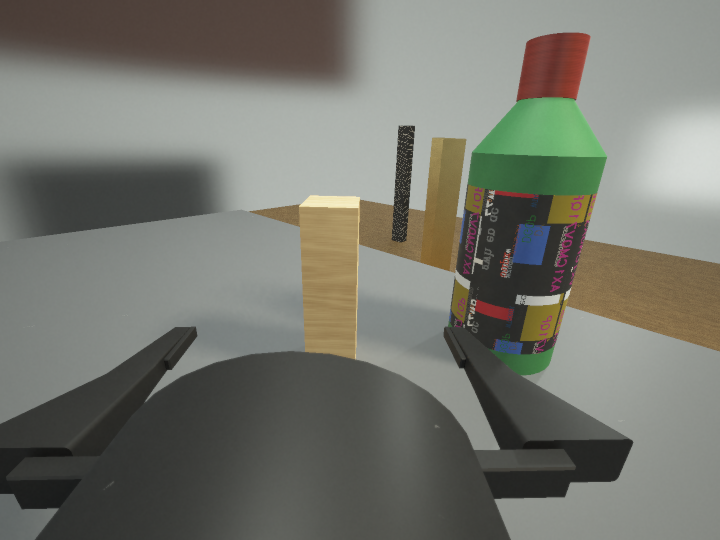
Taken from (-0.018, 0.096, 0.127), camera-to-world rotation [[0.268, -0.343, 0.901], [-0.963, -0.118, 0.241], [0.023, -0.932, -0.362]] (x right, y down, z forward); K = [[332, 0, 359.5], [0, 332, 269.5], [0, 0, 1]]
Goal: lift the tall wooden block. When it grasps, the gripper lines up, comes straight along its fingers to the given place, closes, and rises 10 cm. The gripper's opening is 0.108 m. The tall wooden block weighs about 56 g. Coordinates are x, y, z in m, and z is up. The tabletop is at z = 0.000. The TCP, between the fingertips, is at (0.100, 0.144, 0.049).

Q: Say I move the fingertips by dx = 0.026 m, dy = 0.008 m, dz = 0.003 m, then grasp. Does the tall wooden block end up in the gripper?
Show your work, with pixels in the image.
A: Open fingertips: (219, 296) and (430, 297)
Their height above the table: 0.052 m
Way in: clear.
Between the pads: nothing. They close 0.003 m short of it.
Answer: No.

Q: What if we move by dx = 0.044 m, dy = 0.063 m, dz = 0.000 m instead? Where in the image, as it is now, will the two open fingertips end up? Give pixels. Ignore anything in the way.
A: (161, 276) and (342, 277)

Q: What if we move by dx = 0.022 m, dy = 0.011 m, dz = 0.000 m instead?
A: (209, 304) and (422, 305)

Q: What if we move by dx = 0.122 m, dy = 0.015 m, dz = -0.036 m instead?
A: (294, 290) and (425, 290)

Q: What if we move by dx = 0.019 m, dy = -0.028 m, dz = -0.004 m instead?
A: (278, 328) and (504, 329)
